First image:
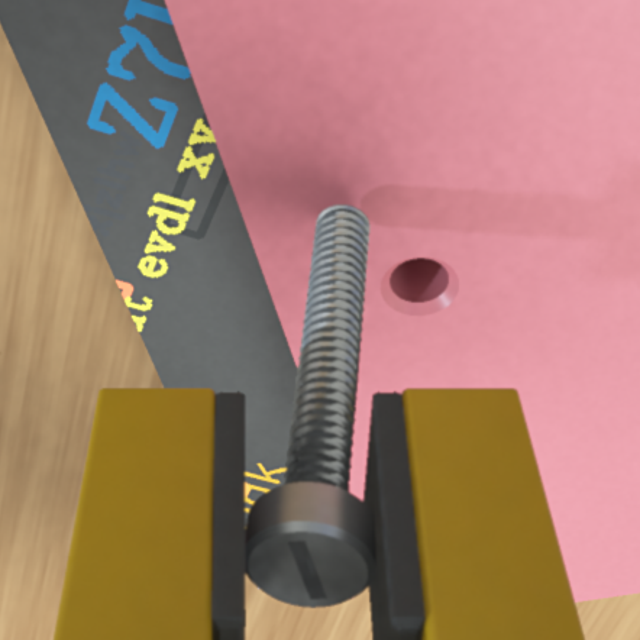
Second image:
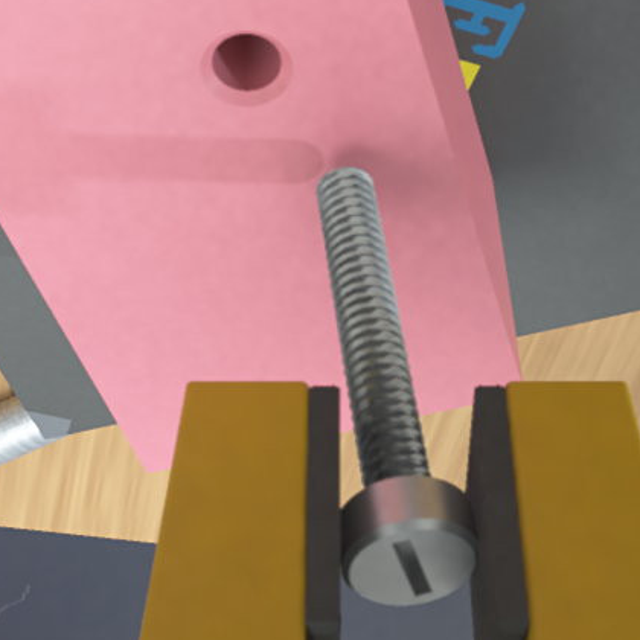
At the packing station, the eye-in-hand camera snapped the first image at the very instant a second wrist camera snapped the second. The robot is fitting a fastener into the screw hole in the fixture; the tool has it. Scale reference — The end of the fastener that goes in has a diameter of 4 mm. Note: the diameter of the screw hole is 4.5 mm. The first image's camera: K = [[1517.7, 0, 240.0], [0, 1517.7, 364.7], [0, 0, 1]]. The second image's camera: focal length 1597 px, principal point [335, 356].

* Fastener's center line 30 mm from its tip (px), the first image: [309, 550]
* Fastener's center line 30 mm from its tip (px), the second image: [408, 546]

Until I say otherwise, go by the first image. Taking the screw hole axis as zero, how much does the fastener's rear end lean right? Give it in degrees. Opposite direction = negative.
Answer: -5

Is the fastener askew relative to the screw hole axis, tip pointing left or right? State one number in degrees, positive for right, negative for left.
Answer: 5
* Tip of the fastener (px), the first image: [343, 224]
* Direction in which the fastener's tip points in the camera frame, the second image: [-0.11, -0.72, 0.68]

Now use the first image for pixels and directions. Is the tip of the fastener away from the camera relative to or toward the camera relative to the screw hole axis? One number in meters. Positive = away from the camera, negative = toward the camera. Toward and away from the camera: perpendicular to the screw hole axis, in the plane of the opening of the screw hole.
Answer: -0.0085

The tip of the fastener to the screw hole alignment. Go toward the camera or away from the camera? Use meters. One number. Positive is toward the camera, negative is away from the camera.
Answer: -0.0085

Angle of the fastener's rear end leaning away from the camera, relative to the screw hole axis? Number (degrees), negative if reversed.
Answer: -1

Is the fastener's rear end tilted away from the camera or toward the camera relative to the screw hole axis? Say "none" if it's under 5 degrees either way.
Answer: none

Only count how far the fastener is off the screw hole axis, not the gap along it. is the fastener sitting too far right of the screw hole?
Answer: no

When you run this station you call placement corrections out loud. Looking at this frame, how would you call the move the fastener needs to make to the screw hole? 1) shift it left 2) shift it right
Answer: 2
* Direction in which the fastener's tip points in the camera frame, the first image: [0.11, -0.69, 0.72]
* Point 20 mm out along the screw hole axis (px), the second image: [243, 283]
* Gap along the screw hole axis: 0.0025 m
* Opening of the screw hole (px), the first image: [419, 286]
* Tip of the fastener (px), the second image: [344, 186]
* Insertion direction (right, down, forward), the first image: [0.03, -0.70, 0.72]
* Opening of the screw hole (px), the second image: [246, 69]
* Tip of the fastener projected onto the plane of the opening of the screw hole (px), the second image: [343, 163]
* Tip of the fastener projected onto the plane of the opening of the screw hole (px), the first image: [342, 202]
